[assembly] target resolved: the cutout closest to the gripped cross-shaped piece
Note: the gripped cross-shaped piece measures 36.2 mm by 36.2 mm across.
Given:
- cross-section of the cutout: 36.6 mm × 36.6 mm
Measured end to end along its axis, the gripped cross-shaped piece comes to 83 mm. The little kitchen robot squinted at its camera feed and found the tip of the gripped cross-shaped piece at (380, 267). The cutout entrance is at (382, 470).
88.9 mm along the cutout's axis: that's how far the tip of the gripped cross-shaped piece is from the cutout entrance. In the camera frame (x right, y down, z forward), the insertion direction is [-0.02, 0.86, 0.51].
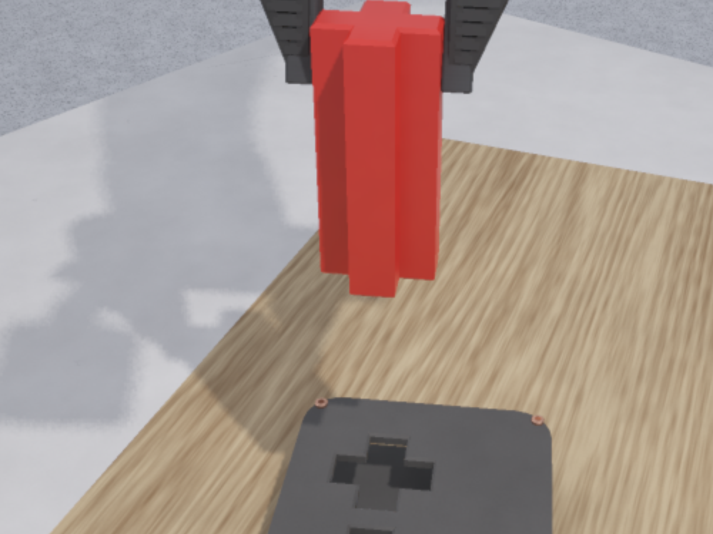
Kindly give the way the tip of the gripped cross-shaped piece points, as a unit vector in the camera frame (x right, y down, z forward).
[-0.02, 0.87, 0.50]

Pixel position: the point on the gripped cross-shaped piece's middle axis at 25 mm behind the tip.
(380, 199)

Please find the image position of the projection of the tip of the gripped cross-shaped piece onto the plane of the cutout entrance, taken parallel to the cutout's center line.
(382, 470)

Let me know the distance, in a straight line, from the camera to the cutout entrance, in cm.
38.1 cm

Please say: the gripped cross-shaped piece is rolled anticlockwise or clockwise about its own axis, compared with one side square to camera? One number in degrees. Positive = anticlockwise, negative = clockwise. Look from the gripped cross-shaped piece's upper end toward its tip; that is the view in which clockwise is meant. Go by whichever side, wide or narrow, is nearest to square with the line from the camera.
-8

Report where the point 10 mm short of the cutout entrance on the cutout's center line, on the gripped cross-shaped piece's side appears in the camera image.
(382, 450)

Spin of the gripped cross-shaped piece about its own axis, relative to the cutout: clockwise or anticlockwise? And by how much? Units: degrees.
0 degrees

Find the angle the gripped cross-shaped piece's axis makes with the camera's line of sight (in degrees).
57 degrees
